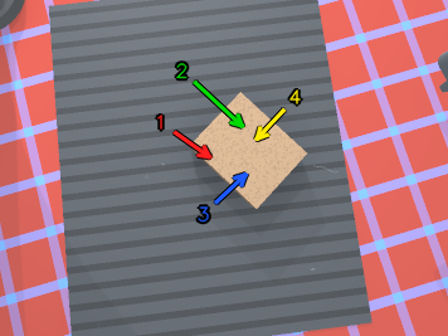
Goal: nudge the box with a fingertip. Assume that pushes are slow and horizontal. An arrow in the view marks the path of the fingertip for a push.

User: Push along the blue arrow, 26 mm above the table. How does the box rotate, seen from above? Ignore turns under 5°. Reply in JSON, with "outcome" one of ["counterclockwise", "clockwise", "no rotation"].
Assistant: {"outcome": "counterclockwise"}
